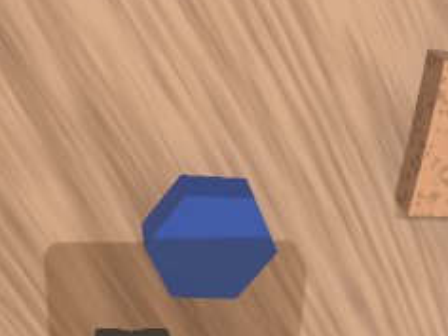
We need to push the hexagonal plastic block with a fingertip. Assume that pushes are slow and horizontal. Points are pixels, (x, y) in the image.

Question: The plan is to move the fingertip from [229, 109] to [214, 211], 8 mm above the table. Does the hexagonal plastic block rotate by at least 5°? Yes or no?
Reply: No

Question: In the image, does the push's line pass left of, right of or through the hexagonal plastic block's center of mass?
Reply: Through it

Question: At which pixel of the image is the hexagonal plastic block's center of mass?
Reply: [208, 238]
